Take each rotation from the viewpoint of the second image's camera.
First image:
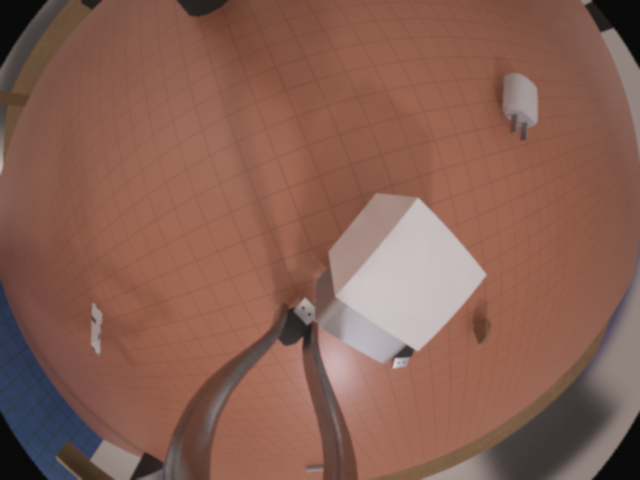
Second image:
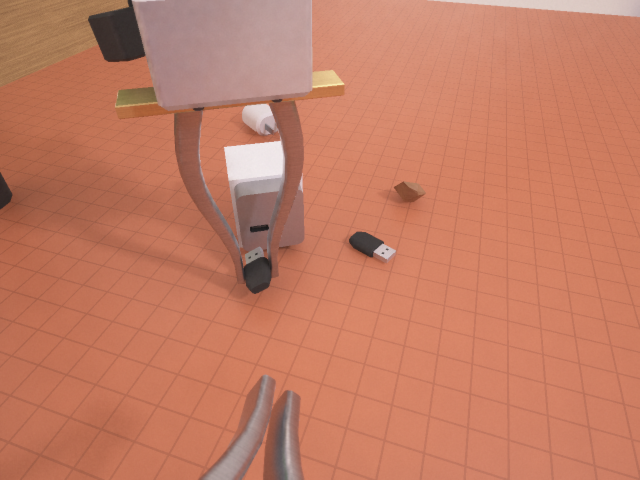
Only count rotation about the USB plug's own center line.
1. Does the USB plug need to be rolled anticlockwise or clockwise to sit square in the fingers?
Clockwise
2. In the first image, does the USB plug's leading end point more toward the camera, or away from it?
Toward
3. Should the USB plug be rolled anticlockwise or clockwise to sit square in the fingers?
Clockwise
